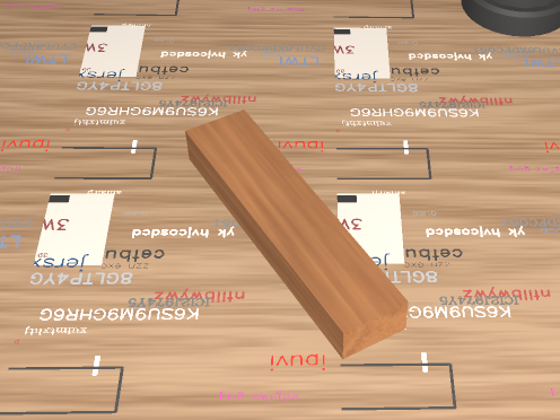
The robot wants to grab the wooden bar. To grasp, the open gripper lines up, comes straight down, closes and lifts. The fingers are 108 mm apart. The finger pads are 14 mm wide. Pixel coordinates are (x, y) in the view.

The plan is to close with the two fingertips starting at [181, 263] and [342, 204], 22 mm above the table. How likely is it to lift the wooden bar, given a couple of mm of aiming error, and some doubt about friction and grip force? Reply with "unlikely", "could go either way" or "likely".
likely
